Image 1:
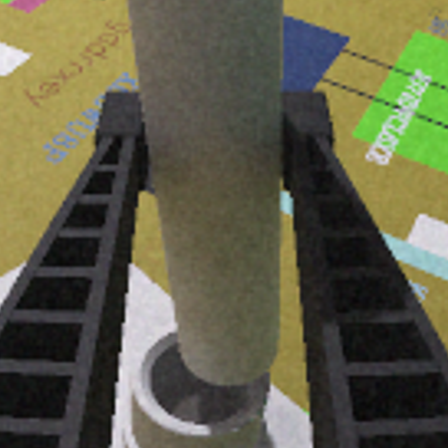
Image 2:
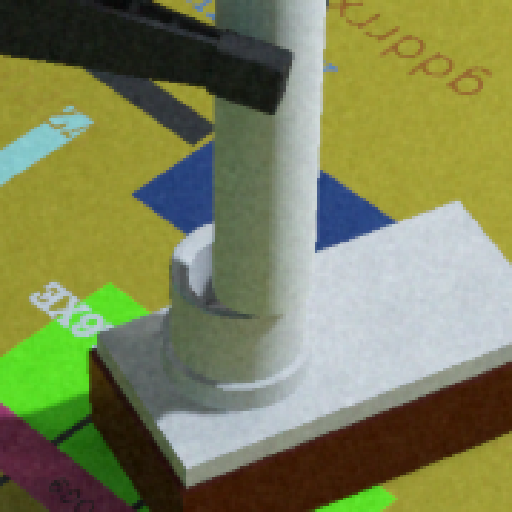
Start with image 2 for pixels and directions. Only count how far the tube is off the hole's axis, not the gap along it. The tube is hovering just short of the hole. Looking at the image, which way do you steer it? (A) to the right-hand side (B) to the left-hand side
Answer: B

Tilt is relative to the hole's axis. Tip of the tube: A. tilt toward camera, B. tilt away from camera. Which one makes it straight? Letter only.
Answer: B

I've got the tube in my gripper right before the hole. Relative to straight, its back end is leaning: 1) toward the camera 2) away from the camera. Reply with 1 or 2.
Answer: 2

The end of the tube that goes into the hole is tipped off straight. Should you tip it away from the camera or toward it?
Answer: away

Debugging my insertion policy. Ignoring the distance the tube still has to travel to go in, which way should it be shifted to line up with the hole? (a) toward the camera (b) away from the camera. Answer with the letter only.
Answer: b
